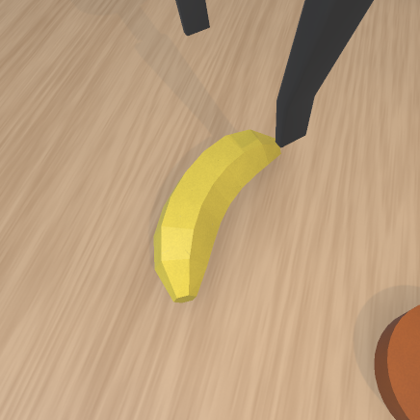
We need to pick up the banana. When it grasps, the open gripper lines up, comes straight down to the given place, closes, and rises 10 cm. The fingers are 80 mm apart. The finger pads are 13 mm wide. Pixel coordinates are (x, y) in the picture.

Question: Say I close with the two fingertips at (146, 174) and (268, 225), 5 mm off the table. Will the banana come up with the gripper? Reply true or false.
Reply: true
